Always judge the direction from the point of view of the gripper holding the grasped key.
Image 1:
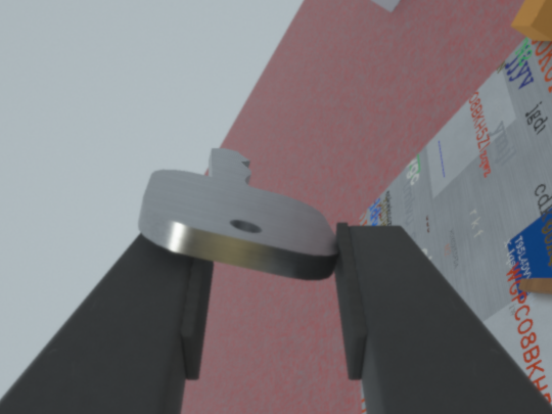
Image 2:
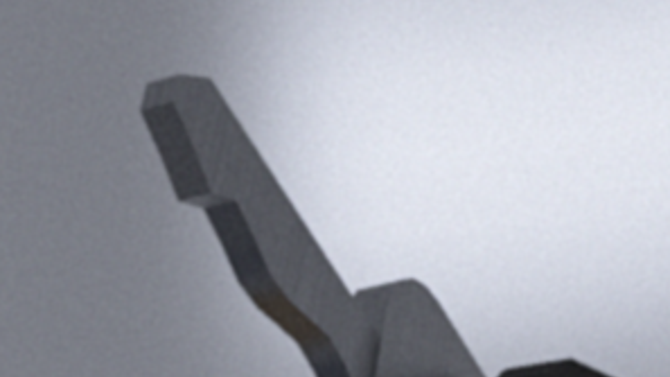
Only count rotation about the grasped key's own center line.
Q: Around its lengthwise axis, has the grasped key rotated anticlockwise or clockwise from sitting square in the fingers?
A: clockwise
